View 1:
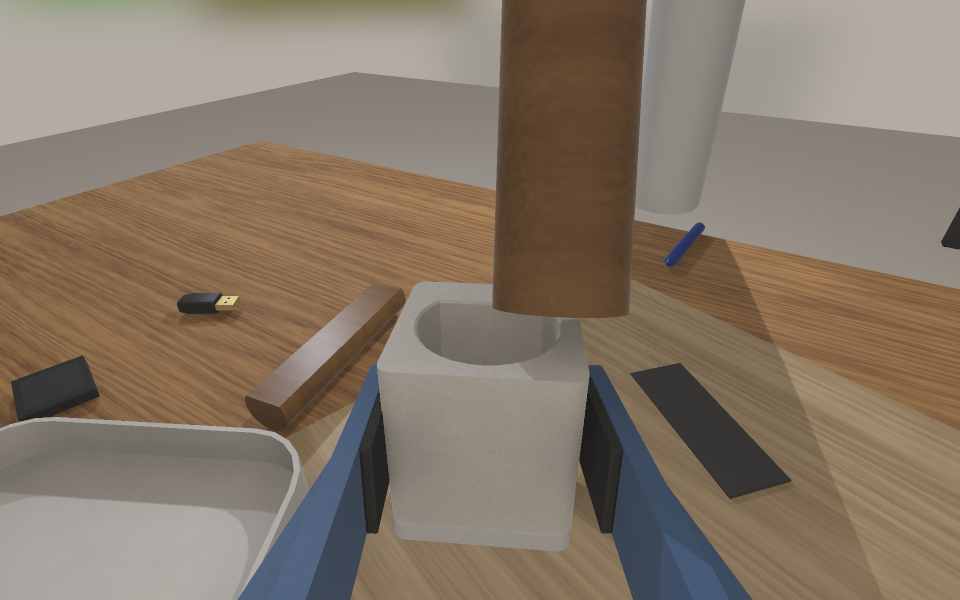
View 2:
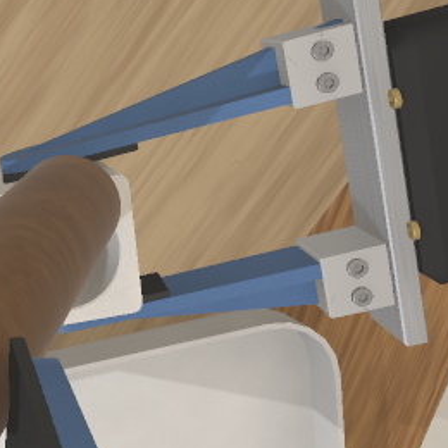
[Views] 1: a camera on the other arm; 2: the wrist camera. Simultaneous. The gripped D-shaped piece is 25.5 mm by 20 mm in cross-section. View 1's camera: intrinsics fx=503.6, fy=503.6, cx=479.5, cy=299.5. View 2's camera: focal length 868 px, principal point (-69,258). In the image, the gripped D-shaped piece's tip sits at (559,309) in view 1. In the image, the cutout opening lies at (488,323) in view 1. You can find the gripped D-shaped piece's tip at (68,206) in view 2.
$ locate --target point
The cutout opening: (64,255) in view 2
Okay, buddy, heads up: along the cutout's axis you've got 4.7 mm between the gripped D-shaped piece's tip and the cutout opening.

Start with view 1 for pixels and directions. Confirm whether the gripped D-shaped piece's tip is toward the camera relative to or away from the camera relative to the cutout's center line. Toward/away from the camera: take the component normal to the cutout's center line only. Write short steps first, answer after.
View 1: tip at (559,309), cutout at (488,323)
View 2: tip at (68,206), cutout at (64,255)
Let g be the gap along the axis, d the offset away from view 1's camera, and s the offset to the right in view 1
s ≈ 13.6 mm
In view 1 it looks 2.8 mm out along the axis: 0.87 g + 0.49 d - 0.04 s = 2.8
In view 2 it looks 7.8 mm across the axis (right is positive): -0.89 d + 0.46 s = 7.8
Solving: g = 4.8 mm, d = -1.7 mm
So: Toward

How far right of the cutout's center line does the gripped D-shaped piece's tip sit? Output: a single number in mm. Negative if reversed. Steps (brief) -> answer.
Tip at (559,309), cutout at (488,323)
Gap along the axis ≈ 4.7 mm
Pushed straight in, it lands at (557,330)
Its miss has a component of 69.4 px right
Scale that way ≈ 5.1 px/mm
Offset = 69.4 / 5.1 = 13.6 mm
So: 13.6

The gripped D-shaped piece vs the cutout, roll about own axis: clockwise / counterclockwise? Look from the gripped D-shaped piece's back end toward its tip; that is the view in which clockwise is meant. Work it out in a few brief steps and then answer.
Across its tip, its midline runs from (493,308) to (623,310)
Matched to the cutout, that would run from (492,306) to (627,311)
So it's rolled about 12° counterclockwise
So: Counterclockwise

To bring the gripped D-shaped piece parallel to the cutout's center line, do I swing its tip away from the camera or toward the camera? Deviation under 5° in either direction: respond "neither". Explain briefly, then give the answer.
If it were straight, the gripped D-shaped piece would be seen about 62° from end-on
It's seen about 84° from end-on
Its back end leans 84 - 62 = 22° away from the camera, so its tip points toward the camera
So: Away

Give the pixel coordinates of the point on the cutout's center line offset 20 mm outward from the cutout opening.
(489,227)

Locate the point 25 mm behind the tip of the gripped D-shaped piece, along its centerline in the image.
(565,175)

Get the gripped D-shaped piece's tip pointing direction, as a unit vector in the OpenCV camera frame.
[-0.03, 1.00, 0.09]

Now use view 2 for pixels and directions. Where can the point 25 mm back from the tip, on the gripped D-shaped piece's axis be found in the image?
(45,234)

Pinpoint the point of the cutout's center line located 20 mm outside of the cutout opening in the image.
(80,277)

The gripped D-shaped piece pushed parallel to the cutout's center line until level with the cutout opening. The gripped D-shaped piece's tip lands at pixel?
(64,202)

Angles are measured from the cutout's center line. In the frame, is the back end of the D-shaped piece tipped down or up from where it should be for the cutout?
down

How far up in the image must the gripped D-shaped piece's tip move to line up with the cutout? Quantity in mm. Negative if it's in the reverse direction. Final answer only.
-13.7

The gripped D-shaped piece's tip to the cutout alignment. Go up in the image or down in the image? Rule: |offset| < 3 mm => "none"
Down
